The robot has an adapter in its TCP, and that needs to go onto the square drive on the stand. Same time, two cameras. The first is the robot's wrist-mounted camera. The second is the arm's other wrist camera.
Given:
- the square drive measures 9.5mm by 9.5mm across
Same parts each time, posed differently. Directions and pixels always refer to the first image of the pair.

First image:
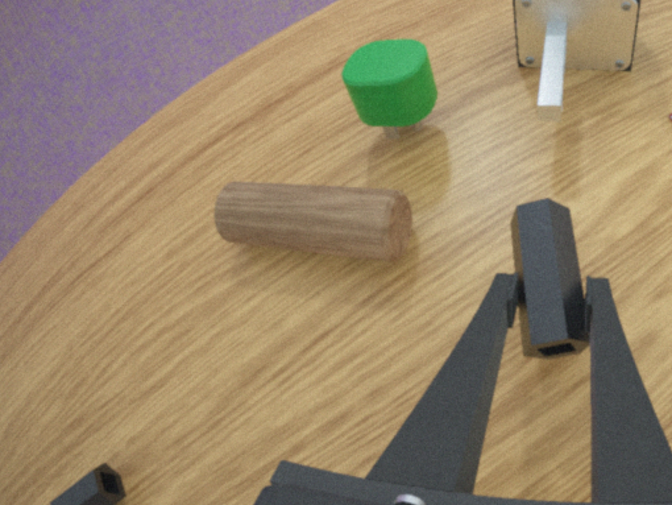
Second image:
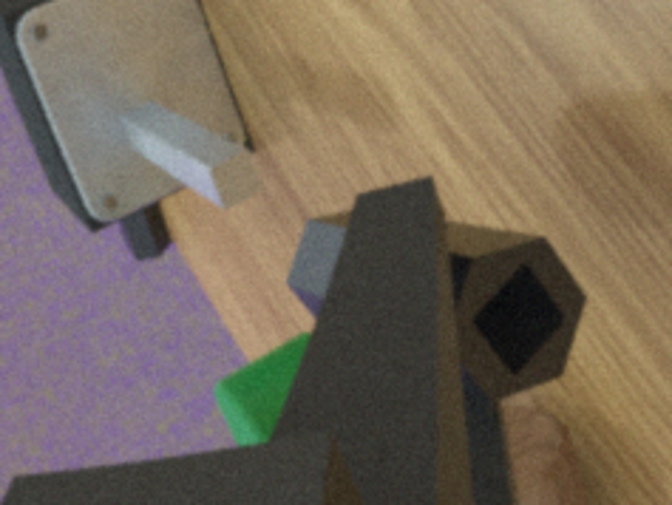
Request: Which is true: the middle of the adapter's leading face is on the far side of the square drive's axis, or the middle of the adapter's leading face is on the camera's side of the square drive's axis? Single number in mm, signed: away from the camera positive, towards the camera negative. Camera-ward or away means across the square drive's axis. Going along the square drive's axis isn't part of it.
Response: -4.8
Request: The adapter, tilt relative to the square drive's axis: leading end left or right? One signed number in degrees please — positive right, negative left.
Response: -10
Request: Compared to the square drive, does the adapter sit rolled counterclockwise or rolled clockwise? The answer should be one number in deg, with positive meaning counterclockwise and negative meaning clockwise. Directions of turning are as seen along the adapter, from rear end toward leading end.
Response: 13
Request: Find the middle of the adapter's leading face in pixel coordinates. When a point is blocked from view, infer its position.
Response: (539, 214)
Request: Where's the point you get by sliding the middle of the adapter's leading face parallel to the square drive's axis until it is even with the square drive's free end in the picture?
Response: (549, 104)

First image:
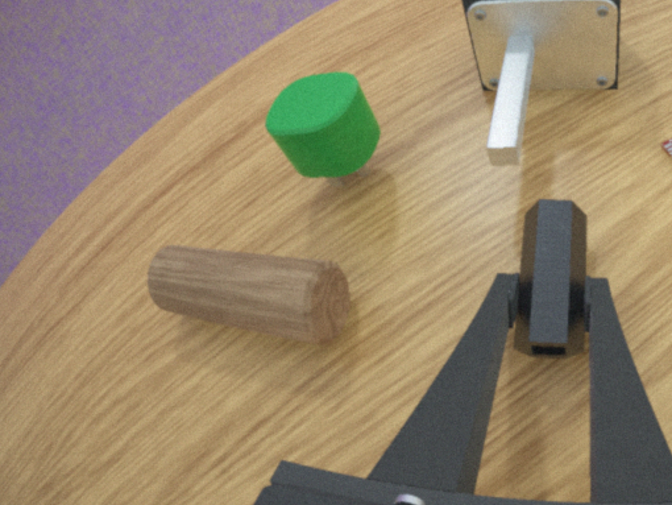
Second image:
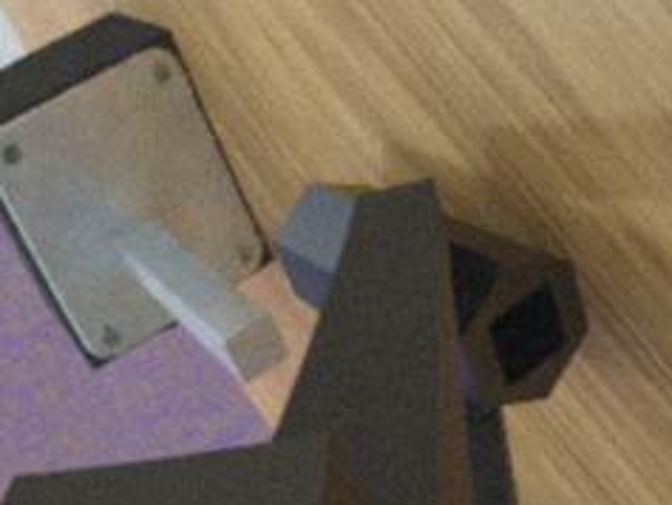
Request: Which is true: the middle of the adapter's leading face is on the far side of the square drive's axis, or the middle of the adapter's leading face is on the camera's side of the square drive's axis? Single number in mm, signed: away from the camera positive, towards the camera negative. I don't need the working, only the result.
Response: 12.4
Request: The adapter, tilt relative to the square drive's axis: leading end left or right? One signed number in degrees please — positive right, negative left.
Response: -1
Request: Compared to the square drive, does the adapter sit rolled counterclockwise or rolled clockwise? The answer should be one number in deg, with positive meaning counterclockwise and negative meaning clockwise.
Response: -3
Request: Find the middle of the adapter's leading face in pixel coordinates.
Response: (556, 213)
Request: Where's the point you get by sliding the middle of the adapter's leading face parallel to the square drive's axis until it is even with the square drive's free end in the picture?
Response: (557, 185)

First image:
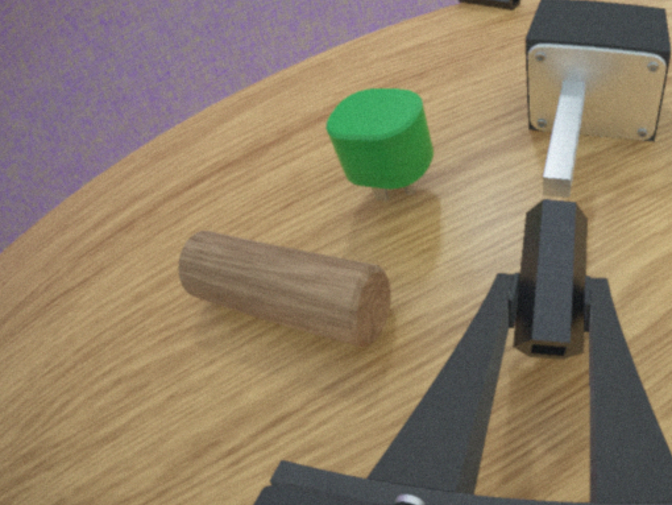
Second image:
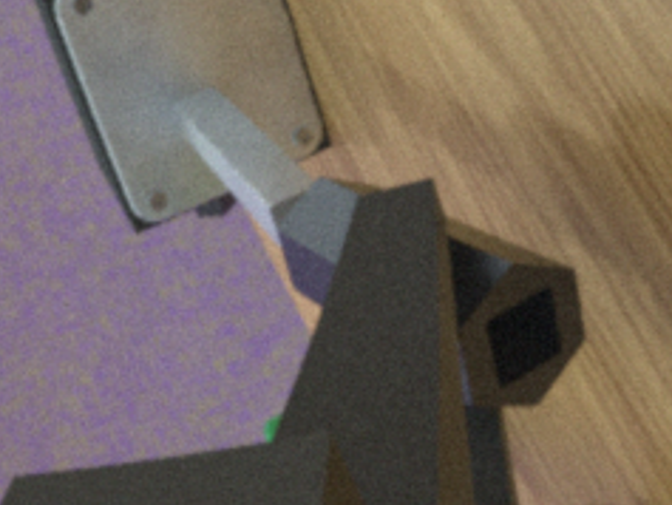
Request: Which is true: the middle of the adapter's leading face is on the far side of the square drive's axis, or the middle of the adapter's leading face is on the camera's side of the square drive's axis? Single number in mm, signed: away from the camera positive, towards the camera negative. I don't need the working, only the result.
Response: 0.9
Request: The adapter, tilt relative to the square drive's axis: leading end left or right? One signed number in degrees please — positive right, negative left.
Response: -5
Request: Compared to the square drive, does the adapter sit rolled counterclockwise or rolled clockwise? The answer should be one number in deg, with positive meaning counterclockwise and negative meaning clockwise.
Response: -6
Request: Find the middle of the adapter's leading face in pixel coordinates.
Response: (557, 214)
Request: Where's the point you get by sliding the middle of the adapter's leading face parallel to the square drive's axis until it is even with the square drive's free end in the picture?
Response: (561, 190)

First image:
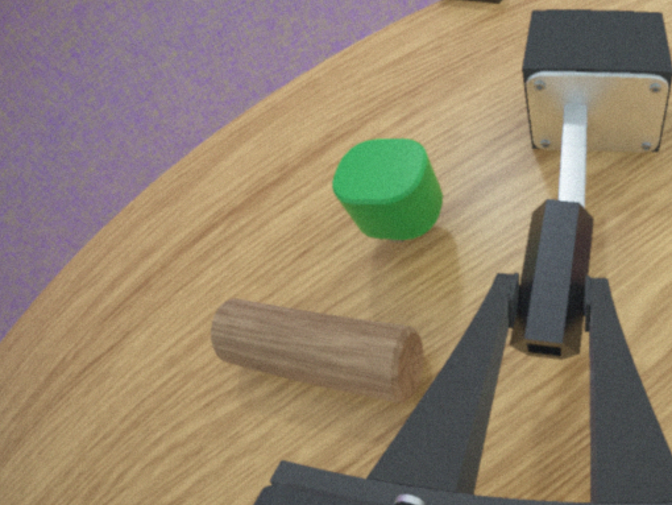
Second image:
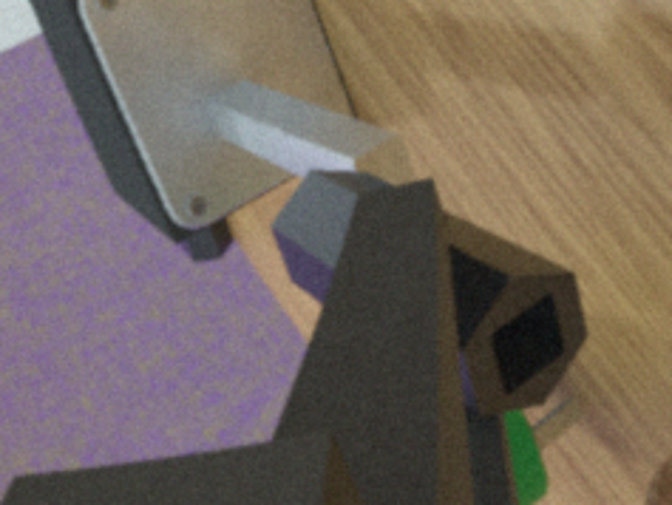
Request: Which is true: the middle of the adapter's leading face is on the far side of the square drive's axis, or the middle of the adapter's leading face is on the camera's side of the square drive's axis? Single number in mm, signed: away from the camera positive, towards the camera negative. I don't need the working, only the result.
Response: -12.4
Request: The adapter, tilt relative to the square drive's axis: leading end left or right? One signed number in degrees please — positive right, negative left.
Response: 4
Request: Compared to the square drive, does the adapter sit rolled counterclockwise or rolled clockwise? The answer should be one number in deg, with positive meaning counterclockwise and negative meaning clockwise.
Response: -2
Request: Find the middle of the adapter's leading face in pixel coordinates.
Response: (563, 214)
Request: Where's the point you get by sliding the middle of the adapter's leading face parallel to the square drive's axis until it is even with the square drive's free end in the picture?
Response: (563, 212)

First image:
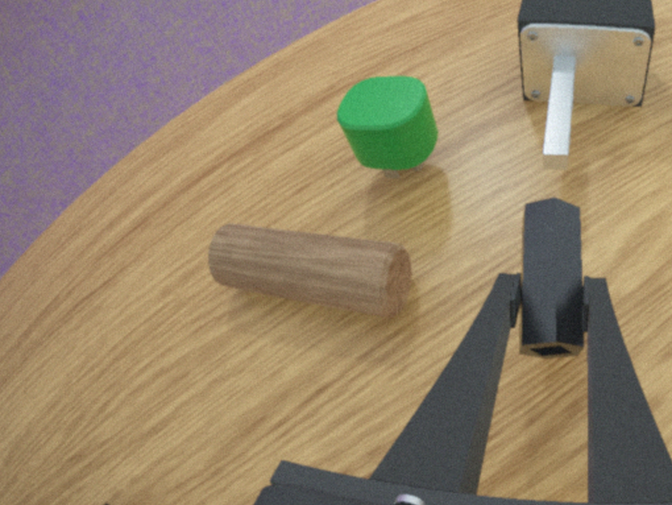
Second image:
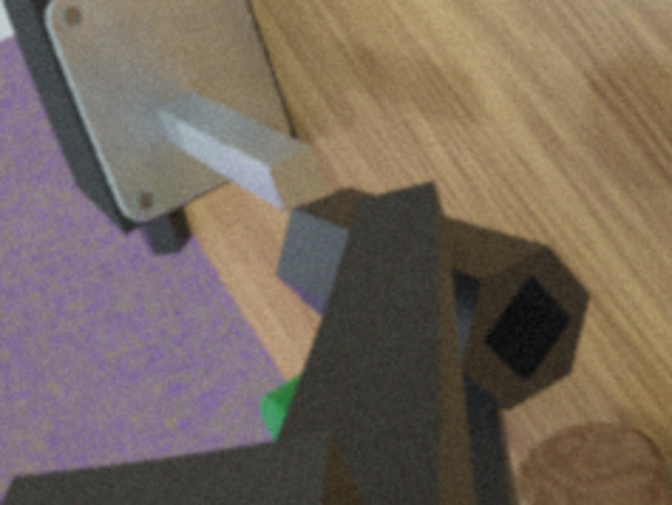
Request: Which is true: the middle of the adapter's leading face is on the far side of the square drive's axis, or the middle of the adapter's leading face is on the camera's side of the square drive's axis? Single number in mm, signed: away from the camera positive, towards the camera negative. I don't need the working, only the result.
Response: -9.8
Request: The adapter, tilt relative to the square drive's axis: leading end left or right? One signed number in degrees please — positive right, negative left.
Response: -5
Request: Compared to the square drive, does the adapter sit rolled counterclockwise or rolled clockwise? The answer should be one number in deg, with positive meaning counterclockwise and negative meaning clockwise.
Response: 21
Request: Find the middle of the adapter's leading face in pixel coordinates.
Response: (550, 213)
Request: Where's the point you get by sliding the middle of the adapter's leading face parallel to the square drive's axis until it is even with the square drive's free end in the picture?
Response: (557, 145)

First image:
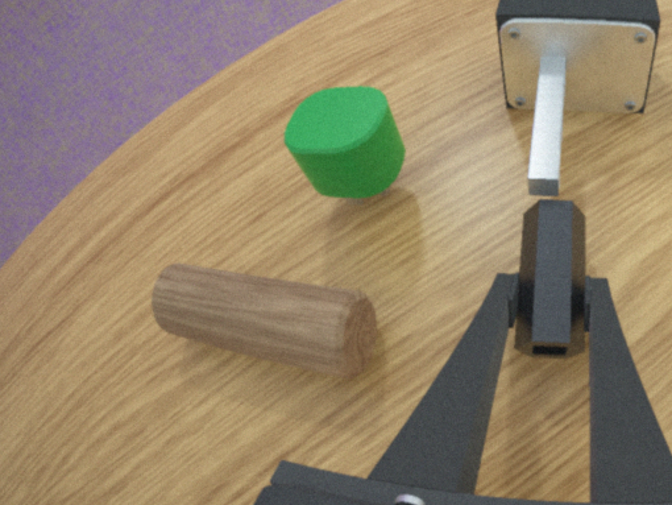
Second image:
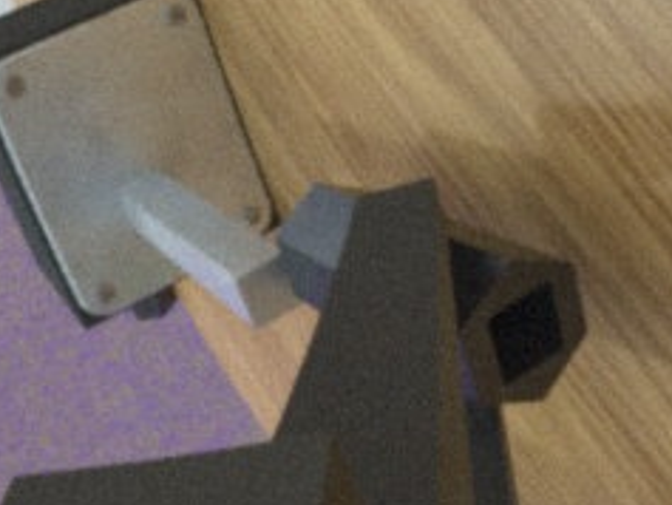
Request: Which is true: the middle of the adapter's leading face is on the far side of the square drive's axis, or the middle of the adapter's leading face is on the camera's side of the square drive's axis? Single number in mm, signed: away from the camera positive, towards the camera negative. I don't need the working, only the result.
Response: 11.0
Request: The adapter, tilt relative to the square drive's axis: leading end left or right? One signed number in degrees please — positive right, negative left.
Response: -1
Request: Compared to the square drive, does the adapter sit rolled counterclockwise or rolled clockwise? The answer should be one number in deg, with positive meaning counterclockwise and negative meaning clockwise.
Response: -3
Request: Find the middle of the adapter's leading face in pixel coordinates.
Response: (554, 214)
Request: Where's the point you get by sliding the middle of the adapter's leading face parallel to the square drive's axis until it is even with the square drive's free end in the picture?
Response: (555, 207)
